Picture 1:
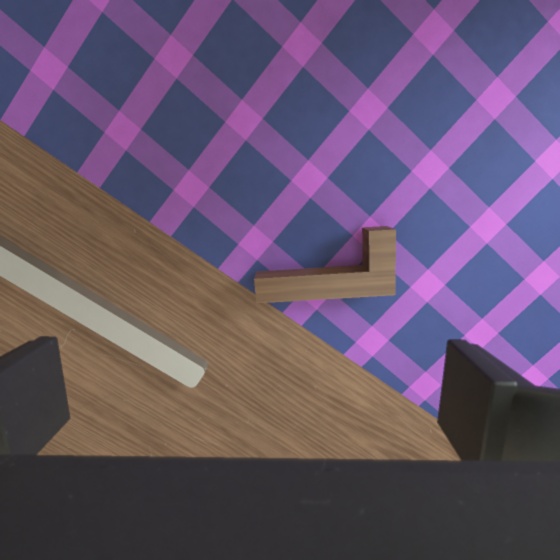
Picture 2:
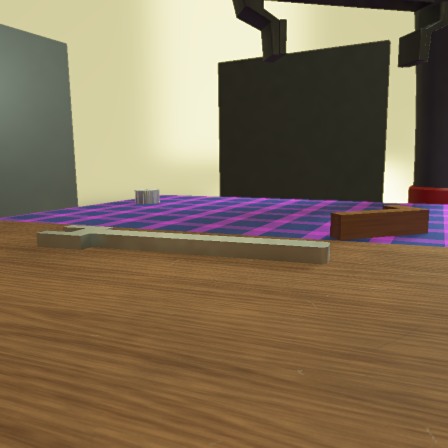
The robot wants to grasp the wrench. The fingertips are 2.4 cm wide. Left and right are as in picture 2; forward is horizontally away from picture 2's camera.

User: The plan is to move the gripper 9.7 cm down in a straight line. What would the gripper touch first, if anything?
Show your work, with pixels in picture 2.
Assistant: Path of the gripper's tip: (346, 61) to (342, 188)
Height above the table: 13.7 cm to 4.0 cm
Nothing is in the way.
Answer: Nothing
